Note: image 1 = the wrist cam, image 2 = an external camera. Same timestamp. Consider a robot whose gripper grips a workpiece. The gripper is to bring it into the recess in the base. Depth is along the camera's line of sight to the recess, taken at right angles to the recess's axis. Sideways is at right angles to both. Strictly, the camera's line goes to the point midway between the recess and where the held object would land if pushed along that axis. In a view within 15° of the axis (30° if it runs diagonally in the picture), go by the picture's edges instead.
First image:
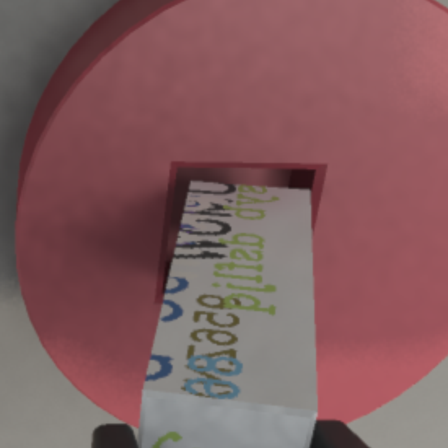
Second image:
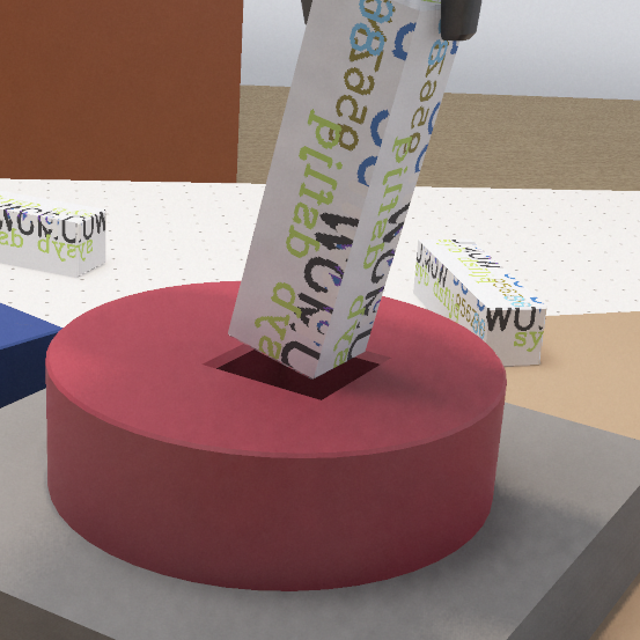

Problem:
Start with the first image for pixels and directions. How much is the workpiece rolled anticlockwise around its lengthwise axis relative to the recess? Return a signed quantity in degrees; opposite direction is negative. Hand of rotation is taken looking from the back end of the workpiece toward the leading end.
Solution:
0

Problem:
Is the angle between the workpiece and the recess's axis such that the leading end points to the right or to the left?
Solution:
Right

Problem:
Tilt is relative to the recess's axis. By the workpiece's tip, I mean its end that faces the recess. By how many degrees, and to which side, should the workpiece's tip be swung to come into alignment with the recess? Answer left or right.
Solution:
11 degrees, left

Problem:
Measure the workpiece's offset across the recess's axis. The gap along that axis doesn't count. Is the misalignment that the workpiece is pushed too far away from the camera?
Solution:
No

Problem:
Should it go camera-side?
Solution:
No.

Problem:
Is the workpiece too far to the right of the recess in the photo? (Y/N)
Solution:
Y
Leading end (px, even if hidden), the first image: (241, 238)
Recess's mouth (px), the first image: (237, 236)
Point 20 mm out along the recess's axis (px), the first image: (254, 275)
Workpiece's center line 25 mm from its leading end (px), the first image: (235, 291)
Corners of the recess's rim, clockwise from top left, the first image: (177, 169), (318, 171), (292, 299), (162, 296)
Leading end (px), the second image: (296, 345)
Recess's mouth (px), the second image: (298, 361)
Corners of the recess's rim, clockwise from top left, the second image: (211, 363), (280, 329), (382, 358), (318, 396)
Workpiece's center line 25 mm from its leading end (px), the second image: (324, 246)
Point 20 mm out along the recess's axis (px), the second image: (303, 278)
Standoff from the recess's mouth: 4 mm
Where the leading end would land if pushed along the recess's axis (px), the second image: (295, 362)
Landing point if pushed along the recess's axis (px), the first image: (237, 231)

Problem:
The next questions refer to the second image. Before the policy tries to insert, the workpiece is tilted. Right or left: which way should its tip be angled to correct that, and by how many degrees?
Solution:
Right, 11 degrees

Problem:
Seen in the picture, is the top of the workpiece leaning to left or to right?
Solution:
right
